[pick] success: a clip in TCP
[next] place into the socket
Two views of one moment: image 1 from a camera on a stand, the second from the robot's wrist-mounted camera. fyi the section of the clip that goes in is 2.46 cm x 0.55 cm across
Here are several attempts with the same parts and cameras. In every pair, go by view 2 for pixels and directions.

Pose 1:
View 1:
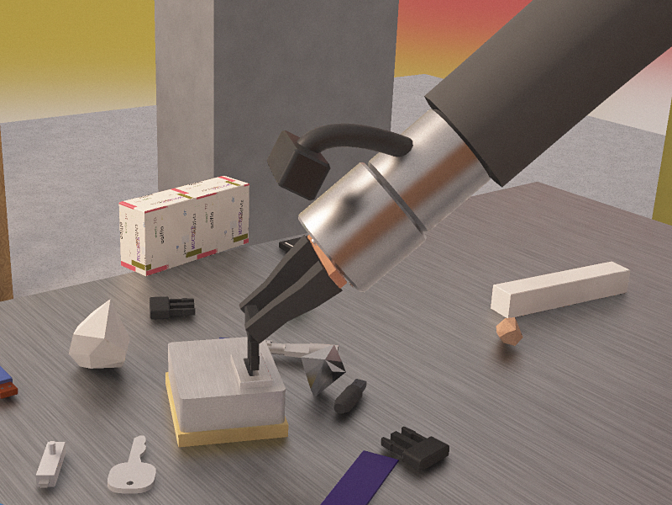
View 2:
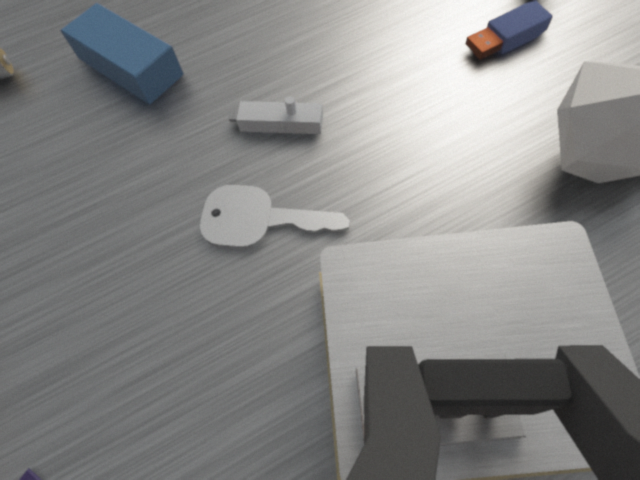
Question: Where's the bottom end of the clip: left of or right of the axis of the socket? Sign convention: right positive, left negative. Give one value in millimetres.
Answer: 2.1
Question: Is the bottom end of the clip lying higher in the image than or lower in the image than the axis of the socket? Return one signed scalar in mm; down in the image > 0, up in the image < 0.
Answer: 1.7
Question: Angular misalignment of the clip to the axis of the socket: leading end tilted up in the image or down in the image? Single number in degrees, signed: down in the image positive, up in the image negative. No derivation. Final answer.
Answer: 0
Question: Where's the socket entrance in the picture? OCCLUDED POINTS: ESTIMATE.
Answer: (437, 400)
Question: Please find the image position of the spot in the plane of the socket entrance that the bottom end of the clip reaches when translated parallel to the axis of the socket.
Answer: (447, 407)
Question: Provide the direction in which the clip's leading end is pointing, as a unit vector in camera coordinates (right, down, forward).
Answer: [-0.01, 0.45, 0.89]
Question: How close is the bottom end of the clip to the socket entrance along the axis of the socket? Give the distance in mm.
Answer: 1.0 mm

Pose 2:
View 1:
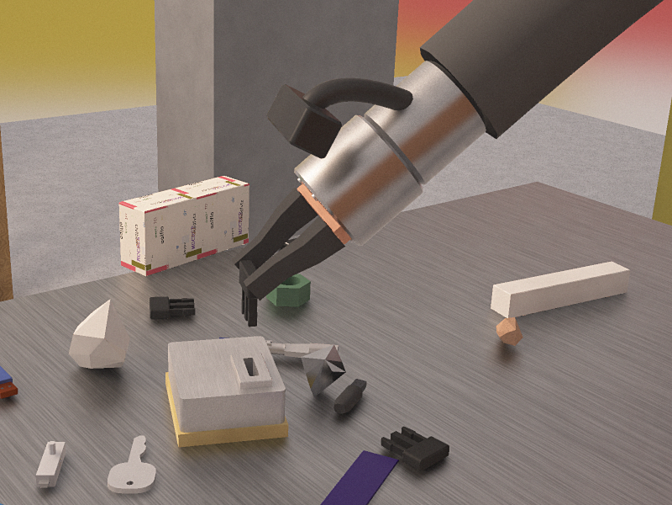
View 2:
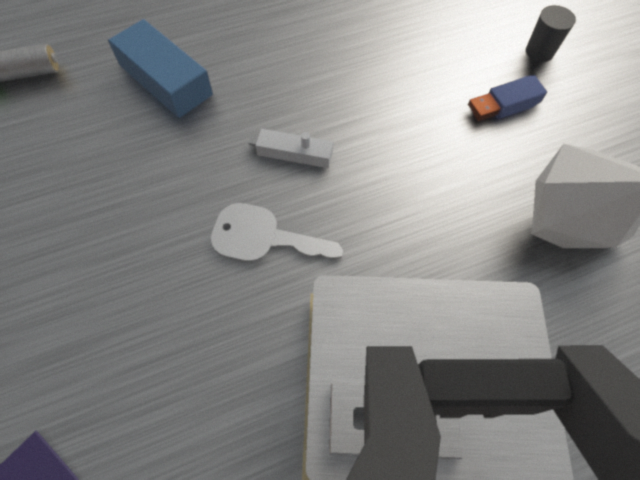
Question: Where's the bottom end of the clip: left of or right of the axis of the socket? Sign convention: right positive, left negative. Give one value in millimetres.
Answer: 8.7
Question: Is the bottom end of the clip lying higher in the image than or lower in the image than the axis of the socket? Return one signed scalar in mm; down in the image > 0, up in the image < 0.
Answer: 0.1
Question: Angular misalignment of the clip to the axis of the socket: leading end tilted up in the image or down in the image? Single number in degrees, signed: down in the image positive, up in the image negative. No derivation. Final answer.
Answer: 0
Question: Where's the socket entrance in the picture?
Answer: (394, 419)
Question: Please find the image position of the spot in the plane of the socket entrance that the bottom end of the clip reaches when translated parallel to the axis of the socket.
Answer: (423, 420)
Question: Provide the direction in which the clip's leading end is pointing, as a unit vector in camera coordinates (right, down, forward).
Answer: [-0.01, 0.45, 0.89]
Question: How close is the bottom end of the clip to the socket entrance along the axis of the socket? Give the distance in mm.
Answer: 29.8 mm

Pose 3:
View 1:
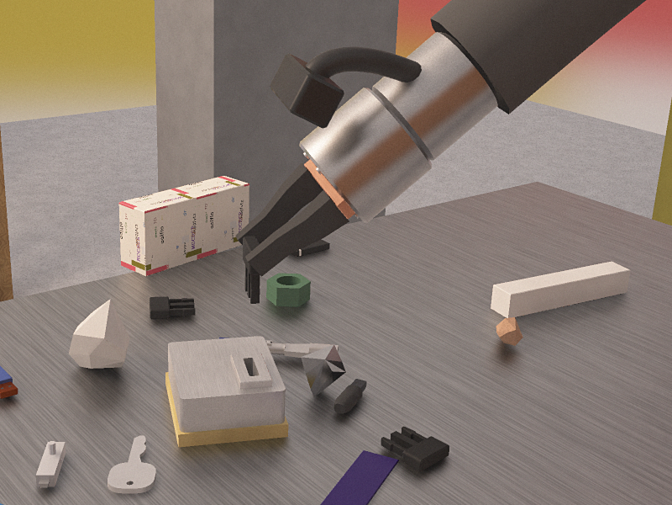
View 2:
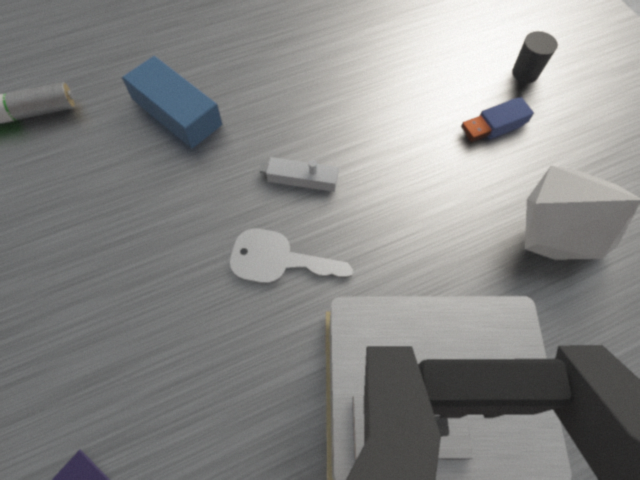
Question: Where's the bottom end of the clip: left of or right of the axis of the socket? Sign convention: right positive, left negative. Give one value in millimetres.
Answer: 0.0
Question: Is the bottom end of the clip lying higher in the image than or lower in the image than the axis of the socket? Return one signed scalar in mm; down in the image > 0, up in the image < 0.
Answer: 0.0
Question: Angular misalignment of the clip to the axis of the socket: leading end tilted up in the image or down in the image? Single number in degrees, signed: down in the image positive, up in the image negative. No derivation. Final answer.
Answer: 0
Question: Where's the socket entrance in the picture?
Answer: (411, 426)
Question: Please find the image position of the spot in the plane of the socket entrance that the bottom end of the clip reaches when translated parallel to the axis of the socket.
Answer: (411, 426)
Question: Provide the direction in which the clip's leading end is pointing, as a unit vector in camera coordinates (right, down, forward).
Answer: [-0.01, 0.45, 0.89]
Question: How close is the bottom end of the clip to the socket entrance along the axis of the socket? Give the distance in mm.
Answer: 49.6 mm
